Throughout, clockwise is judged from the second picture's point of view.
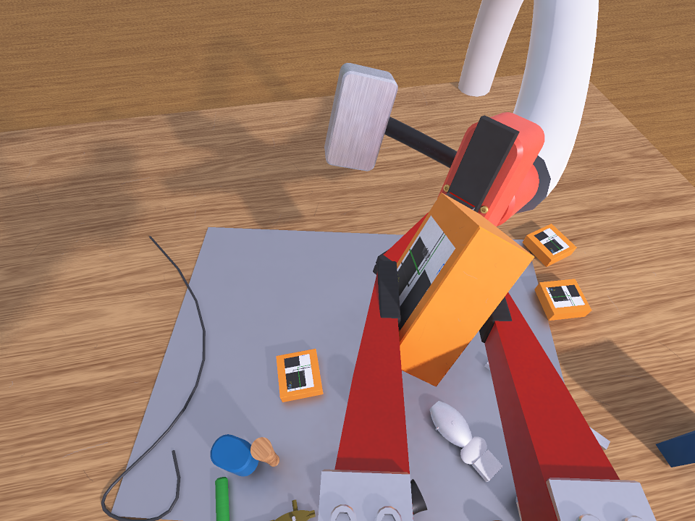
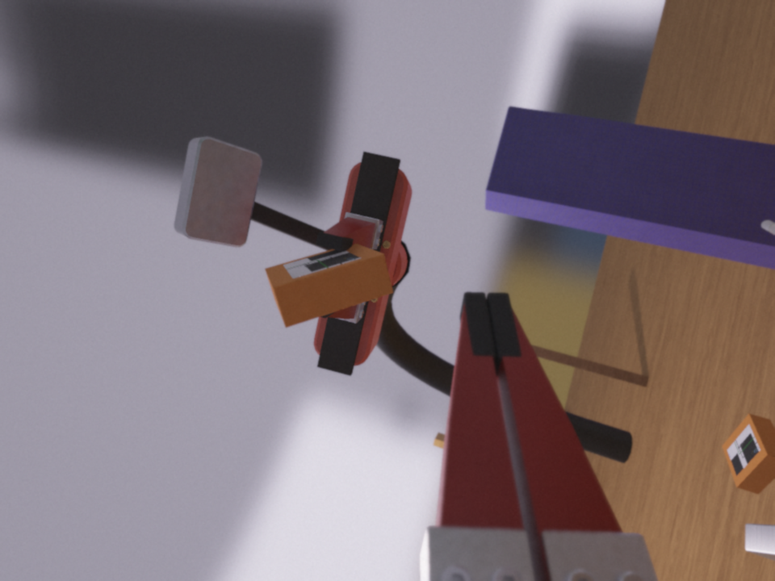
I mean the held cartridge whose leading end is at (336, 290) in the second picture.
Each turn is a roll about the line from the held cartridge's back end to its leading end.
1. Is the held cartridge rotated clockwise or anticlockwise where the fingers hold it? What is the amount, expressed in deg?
Anticlockwise, 27 deg

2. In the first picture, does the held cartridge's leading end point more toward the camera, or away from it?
Away

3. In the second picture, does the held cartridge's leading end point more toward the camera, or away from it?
Toward
